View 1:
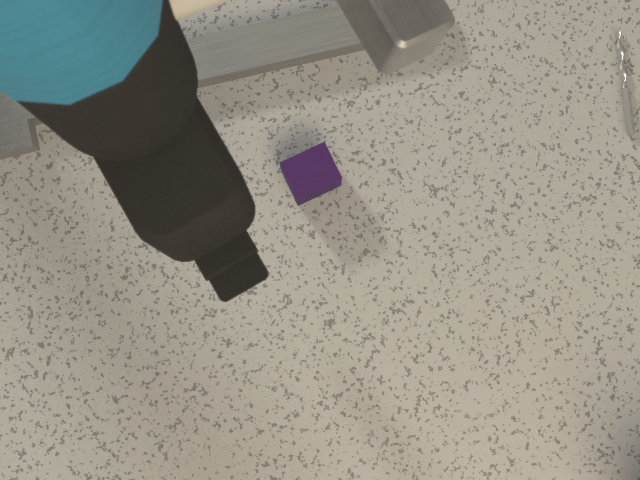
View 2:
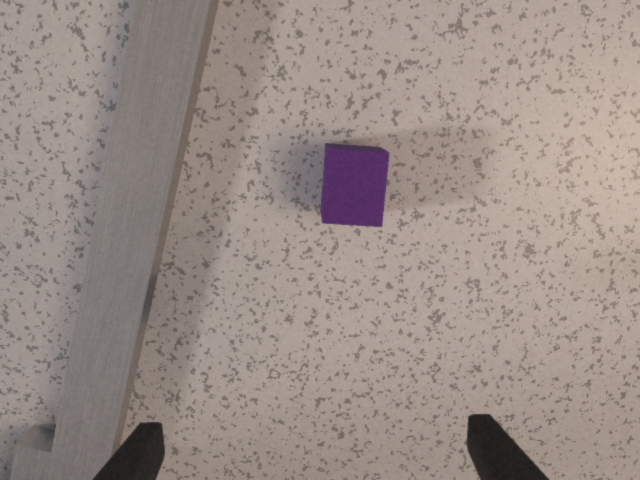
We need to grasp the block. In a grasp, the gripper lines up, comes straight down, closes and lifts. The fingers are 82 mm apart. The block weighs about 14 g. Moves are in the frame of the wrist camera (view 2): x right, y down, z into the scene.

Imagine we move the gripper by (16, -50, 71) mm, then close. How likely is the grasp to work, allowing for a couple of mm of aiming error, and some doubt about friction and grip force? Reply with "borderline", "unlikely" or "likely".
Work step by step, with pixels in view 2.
Open fingertips: (255, 247) and (457, 243)
Their height above the table: 8 mm
Way in: clear.
Between the pads: nothing. They close 6 mm to the side of it.
Answer: unlikely

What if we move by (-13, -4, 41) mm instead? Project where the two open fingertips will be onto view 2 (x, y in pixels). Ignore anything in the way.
(161, 383) and (396, 377)

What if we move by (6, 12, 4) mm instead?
(188, 475) and (482, 467)

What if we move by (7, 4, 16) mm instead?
(202, 429) and (474, 423)

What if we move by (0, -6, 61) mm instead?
(211, 363) and (422, 358)

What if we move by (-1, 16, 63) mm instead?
(209, 419) and (419, 414)

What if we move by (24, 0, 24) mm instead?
(261, 409) and (520, 403)
